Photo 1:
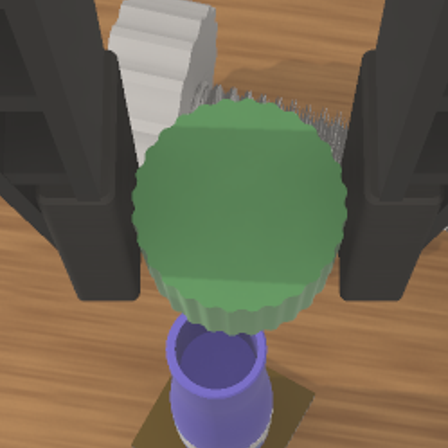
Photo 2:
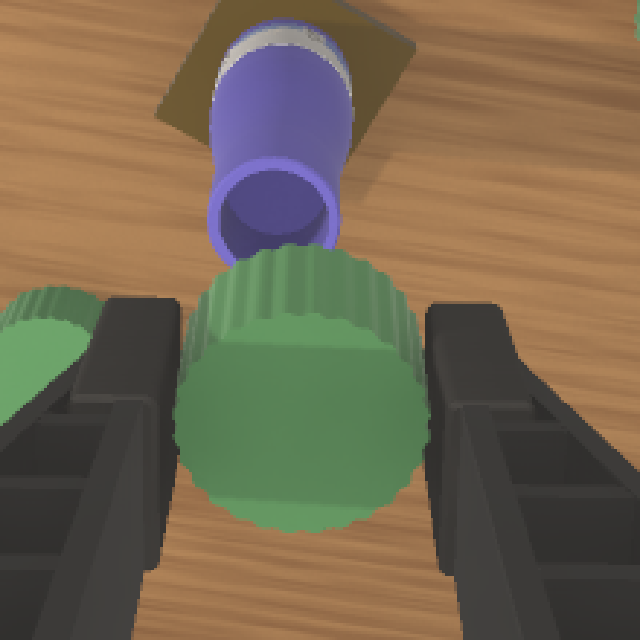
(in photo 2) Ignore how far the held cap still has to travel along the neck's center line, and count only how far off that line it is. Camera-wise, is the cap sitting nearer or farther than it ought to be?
nearer

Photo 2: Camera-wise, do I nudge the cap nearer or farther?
farther

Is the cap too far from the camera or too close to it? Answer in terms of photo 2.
Too close to the camera, by 3 mm.

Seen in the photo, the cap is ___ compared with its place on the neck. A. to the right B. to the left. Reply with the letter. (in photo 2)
A

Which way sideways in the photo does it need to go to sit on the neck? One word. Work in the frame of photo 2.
left

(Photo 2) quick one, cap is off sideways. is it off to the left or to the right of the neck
to the right

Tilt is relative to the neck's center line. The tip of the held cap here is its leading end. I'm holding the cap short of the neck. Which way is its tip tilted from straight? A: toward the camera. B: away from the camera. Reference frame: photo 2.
A
